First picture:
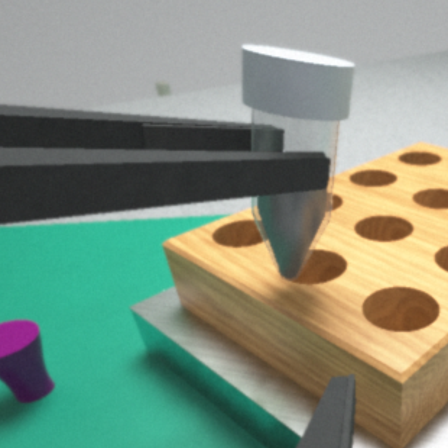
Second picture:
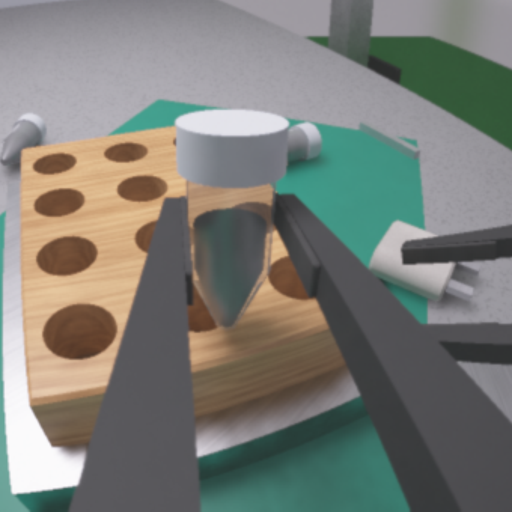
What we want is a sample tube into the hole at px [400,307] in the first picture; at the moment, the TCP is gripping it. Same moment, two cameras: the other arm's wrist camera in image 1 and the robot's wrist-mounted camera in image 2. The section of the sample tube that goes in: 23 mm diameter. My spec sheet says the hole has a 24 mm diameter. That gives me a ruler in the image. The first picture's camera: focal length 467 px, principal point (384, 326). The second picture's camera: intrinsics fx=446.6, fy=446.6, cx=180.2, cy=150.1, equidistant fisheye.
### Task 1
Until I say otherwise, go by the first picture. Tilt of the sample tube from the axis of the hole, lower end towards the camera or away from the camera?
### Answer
towards
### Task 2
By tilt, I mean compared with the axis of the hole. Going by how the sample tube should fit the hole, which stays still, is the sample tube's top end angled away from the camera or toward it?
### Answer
The top end is angled 4.5 degrees away from the camera.
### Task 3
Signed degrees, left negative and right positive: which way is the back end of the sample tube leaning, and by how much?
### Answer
+8.9°
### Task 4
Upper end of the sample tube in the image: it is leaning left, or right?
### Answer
right
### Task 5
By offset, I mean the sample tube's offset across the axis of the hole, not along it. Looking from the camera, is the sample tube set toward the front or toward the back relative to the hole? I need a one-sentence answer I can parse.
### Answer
It is set toward the back.
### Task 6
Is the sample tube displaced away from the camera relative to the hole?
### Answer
Yes
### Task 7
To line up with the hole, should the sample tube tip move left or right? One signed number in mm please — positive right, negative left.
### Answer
34.6
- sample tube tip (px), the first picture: (288, 276)
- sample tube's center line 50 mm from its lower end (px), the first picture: (297, 107)
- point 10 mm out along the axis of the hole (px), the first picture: (401, 280)
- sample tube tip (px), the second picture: (226, 324)
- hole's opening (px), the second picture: (301, 276)
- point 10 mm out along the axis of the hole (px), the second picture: (305, 254)
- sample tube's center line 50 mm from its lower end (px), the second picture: (231, 166)
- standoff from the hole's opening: 4.0 mm
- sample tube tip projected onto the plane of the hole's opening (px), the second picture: (225, 332)
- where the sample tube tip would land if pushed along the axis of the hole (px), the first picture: (289, 287)
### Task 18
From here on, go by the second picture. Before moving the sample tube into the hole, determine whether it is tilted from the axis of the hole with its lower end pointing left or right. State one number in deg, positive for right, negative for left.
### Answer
2.3
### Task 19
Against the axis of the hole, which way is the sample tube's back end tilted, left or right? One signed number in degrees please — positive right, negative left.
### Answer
-2.3
